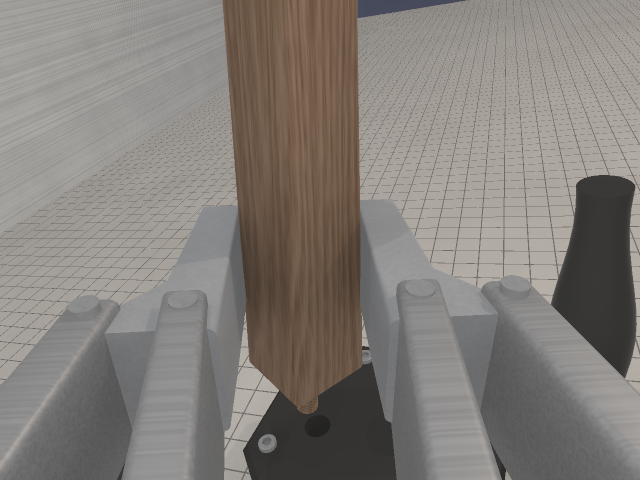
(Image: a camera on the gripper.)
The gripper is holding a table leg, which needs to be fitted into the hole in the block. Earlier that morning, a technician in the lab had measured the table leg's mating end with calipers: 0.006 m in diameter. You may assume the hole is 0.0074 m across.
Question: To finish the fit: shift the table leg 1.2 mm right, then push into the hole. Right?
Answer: Not yet. Swing the table leg's upper end 9° left, pivoting on its leading end. Then make that move, and guide it straight in.
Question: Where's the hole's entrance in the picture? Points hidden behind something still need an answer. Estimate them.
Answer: (317, 425)
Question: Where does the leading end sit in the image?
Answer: (307, 405)
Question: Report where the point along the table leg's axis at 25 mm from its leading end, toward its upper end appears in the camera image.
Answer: (304, 334)
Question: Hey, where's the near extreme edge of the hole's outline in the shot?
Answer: (320, 436)
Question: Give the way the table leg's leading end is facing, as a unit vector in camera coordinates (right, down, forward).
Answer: [0.03, 0.87, 0.49]
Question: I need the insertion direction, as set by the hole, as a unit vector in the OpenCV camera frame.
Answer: [0.19, 0.85, 0.49]
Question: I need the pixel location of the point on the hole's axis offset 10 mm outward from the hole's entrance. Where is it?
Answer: (310, 401)
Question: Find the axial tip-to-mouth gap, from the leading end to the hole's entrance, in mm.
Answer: 8.6
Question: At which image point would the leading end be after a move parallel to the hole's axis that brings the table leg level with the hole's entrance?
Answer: (313, 427)
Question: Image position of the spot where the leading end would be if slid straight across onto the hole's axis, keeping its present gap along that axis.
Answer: (311, 404)
